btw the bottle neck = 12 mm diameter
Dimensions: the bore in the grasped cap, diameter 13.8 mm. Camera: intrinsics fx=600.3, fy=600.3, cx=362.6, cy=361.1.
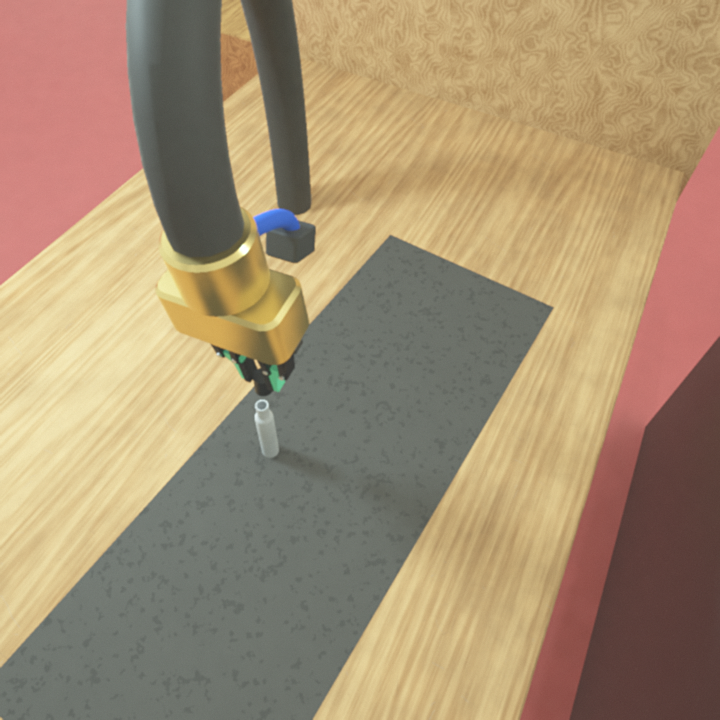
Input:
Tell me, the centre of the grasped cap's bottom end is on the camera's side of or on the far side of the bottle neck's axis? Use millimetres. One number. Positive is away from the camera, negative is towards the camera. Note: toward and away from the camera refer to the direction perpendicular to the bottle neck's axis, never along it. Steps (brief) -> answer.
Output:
Bottom at (263, 388), bottle neck at (261, 405)
Gap along the axis ≈ 24.9 mm
Pushed straight on, it lands at (266, 403)
Its miss has a component of 0.4 px away from the camera
Scale that way ≈ 0.91 px/mm
Offset = 0.4 / 0.91 = 0.4 mm
So: 0.4
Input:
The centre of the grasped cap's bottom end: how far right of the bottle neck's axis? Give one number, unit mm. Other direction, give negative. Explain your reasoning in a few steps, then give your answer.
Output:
Bottom at (263, 388), bottle neck at (261, 405)
Gap along the axis ≈ 24.9 mm
Pushed straight on, it lands at (266, 403)
Its miss has a component of 5.0 px right
Scale that way ≈ 1.1 px/mm
Offset = 5.0 / 1.1 = 4.5 mm
So: 4.5
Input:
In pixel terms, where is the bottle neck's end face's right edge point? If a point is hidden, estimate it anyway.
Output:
(268, 404)
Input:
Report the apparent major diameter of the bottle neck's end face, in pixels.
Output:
13
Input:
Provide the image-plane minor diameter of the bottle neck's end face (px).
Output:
11
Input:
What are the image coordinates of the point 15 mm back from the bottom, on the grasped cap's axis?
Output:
(262, 379)
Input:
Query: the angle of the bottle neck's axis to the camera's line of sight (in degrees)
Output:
33
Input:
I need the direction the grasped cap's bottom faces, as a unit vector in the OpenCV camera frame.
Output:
[-0.07, 0.59, 0.81]
